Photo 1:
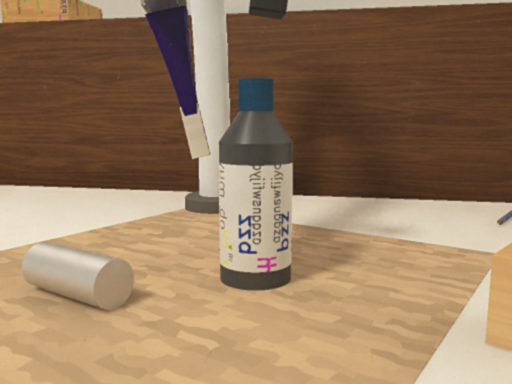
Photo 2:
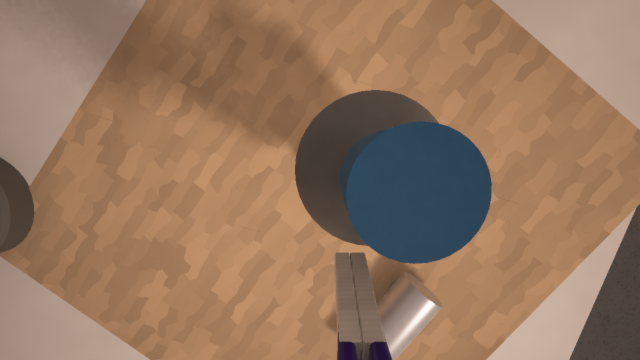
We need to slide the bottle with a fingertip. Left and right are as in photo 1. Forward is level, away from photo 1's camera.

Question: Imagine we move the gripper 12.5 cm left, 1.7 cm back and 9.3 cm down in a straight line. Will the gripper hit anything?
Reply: Yes
